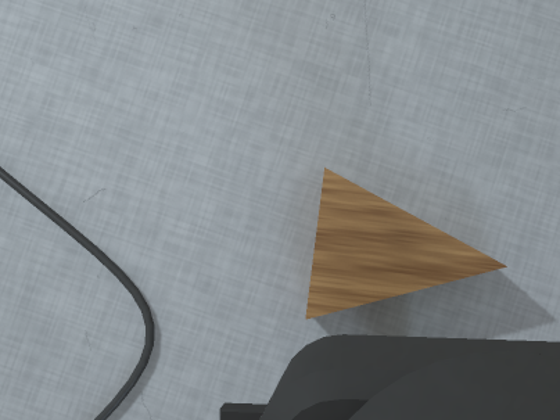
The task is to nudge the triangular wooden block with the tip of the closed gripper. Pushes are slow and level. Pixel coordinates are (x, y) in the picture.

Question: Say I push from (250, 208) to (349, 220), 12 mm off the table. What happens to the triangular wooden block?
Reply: It slides, and turns clockwise by about 5° (seen from above).
